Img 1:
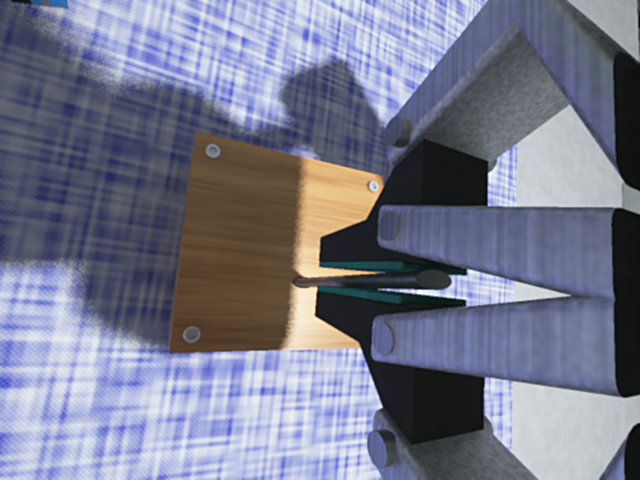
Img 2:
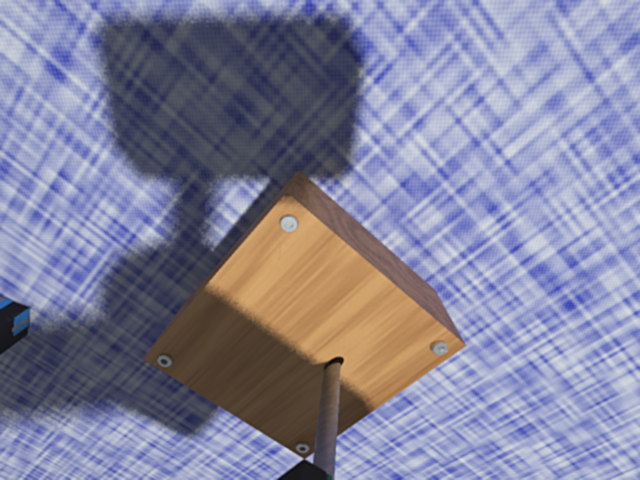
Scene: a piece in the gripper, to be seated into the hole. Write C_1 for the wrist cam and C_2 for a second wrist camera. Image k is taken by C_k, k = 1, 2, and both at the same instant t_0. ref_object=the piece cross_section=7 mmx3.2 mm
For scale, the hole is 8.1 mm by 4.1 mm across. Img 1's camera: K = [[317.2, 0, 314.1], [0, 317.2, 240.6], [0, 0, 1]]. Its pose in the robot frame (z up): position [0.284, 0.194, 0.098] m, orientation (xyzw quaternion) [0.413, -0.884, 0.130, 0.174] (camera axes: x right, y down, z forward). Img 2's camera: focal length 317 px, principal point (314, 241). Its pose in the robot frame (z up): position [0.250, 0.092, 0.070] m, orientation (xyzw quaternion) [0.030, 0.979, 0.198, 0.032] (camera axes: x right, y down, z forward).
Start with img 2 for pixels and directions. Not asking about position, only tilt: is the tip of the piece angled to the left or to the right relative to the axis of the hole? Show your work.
Tip at (332, 369)
20 mm back along its center line: (326, 433)
If it were straight, that would be at (332, 432)
The difference has a component of 5.6 px to the left
At about 4.1 px/mm, that's 5.6 / 4.1 = 1.4 mm
Its back end leans asin(1.4 / 20) = 4° that way, so its tip points to the right
Final answer: right
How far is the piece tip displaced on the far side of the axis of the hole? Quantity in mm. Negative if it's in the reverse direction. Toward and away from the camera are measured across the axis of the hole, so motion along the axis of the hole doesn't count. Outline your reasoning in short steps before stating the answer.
Img 2: tip at (332, 369), hole at (333, 364)
Img 1: tip at (303, 282), hole at (303, 282)
Let g be the gap along the axis, d the offset away from img 2's camera, and s the offset to the right in img 2
s ≈ -0.5 mm
In img 2 it looks 1.4 mm out along the axis: 0.7 g + 0.72 d = 1.4
In img 1 it looks 0.0 mm out along the axis: 0.39 g - 0.67 d + 0.64 s = 0.0
Solving: g = 1.6 mm, d = 0.4 mm
Final answer: 0.4
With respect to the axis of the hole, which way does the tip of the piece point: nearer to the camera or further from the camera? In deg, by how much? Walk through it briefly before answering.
If it were straight, the piece would be seen about 45° from end-on
It's seen about 47° from end-on
Its back end leans 47 - 45 = 2° further from the camera, so its tip points nearer to the camera
Final answer: 2° nearer
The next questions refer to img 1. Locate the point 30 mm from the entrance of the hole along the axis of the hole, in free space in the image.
(347, 286)
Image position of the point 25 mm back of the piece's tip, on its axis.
(333, 281)
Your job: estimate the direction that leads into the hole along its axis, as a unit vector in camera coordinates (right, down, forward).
[-0.42, 0.09, 0.91]
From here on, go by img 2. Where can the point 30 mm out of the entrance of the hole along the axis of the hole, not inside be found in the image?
(334, 467)
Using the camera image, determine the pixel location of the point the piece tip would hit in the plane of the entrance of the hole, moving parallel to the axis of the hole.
(332, 365)
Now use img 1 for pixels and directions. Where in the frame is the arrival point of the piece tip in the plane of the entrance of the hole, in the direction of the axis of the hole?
(301, 282)
